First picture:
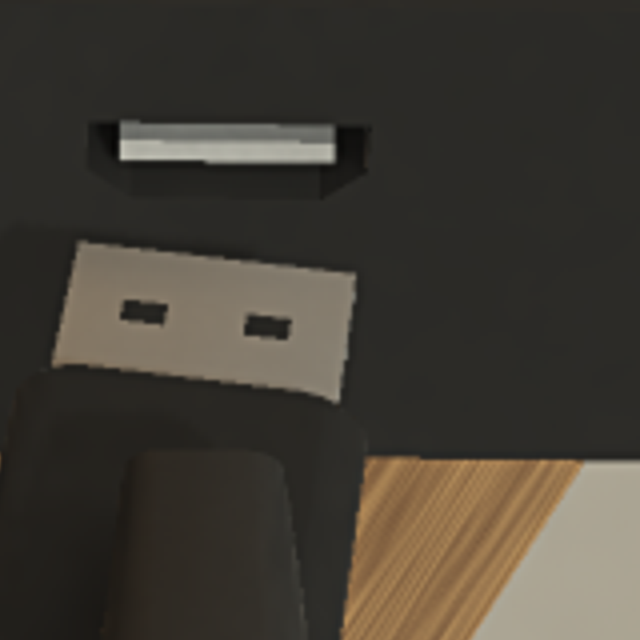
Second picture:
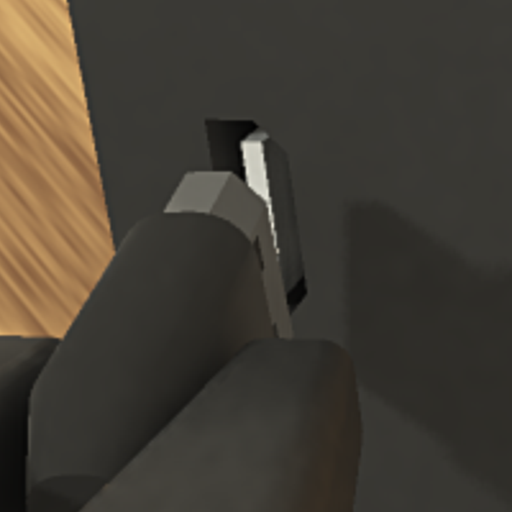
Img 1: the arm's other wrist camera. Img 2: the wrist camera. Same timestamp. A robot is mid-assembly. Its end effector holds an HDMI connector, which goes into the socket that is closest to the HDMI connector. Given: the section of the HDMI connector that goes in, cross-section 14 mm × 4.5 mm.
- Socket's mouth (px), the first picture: (227, 162)
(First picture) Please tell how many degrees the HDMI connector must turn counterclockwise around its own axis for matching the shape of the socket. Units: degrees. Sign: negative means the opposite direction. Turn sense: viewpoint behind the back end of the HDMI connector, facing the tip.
0
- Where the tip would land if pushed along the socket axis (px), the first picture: (216, 181)
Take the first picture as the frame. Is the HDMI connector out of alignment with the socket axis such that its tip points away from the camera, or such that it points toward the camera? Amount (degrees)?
Toward, 4 deg
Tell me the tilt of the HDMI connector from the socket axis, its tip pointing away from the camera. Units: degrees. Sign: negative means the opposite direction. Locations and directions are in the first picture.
-4
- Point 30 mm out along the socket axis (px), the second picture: (81, 400)
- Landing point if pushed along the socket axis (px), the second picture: (281, 232)
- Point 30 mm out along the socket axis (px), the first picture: (231, 616)
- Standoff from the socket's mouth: 7.5 mm
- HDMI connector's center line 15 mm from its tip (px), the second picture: (188, 388)
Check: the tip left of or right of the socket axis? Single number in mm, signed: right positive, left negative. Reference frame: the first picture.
-0.6
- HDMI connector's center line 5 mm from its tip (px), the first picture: (202, 359)
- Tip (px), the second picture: (245, 268)
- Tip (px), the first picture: (216, 283)
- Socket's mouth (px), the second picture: (259, 224)
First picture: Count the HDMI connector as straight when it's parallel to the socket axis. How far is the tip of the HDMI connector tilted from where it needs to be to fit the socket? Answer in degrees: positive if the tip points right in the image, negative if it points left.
+8°
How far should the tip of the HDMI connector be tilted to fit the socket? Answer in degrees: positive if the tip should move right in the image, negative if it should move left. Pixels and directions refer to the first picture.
-8°
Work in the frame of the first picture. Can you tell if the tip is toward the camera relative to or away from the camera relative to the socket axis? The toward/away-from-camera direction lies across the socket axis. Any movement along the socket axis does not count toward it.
Away
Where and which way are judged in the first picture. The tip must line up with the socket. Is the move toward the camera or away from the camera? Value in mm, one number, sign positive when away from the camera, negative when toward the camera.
-1.4
